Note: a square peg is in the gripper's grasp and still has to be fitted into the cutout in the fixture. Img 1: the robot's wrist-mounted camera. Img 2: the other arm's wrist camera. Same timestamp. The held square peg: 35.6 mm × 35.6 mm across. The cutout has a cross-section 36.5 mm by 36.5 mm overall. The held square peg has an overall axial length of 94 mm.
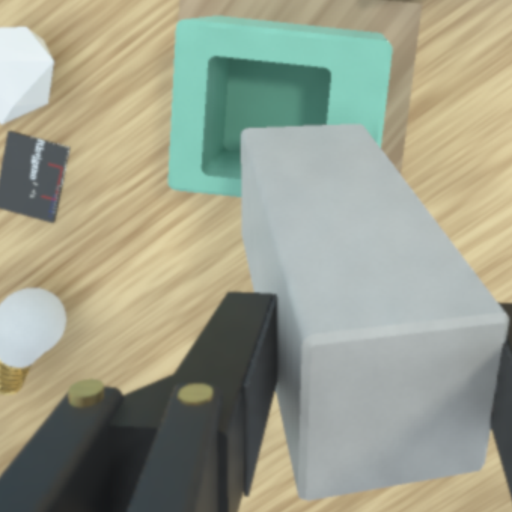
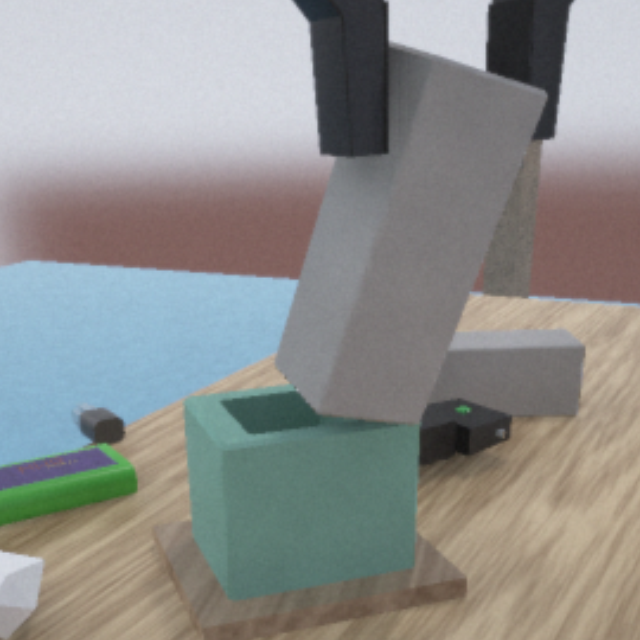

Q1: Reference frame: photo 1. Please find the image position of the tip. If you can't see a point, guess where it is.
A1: [302, 181]
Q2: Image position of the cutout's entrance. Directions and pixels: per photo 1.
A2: [265, 122]
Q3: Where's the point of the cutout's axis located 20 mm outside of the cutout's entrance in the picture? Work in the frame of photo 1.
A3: [255, 135]
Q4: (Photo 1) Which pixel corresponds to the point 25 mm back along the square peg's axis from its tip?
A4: [319, 221]
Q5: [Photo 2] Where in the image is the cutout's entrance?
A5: [288, 409]
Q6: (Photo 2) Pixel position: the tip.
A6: [344, 395]
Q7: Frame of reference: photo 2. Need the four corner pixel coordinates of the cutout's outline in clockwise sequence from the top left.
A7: [217, 400], [321, 387], [364, 419], [249, 435]
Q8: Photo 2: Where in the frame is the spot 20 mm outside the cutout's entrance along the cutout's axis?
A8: [286, 347]
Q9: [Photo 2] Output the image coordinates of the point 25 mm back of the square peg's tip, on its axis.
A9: [370, 317]
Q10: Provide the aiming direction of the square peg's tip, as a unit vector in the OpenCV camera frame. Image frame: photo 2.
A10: [-0.27, 0.84, 0.47]
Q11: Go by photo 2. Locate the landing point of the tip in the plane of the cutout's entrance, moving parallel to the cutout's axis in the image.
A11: [343, 418]
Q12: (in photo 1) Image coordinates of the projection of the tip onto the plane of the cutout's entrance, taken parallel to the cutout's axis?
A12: [304, 175]
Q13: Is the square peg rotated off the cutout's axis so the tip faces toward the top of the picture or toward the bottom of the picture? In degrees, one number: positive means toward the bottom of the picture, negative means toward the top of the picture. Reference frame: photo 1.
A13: -10
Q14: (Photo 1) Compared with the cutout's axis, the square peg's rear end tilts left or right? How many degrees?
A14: Right, 15°
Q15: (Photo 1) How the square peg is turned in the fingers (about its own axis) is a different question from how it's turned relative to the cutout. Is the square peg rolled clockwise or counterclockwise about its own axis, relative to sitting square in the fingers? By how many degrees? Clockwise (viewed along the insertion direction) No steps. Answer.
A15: Clockwise, 2°
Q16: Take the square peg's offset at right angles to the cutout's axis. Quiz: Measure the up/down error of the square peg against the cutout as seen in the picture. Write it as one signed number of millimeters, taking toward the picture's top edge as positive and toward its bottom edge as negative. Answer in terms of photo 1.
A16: -16 mm
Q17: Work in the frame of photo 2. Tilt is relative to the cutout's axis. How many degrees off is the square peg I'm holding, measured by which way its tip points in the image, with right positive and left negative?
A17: -18°
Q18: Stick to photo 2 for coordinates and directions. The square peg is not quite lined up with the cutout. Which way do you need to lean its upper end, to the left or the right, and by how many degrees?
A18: To the left, 18°
